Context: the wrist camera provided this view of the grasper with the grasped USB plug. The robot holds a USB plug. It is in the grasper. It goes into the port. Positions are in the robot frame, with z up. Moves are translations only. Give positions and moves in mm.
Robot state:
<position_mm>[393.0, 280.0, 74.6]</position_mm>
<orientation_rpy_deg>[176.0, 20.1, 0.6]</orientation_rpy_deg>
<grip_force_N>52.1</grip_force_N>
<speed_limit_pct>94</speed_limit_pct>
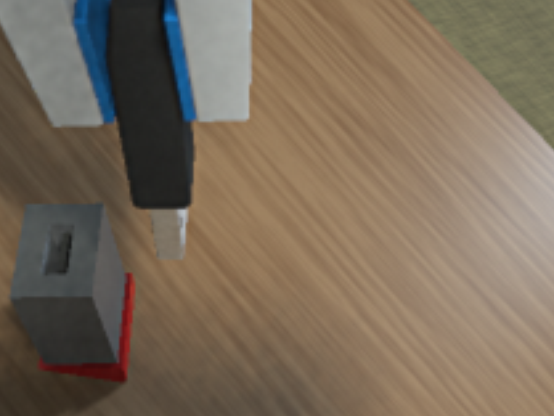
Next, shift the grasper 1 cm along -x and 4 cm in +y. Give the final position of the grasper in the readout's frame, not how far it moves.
[383.0, 320.0, 74.6]
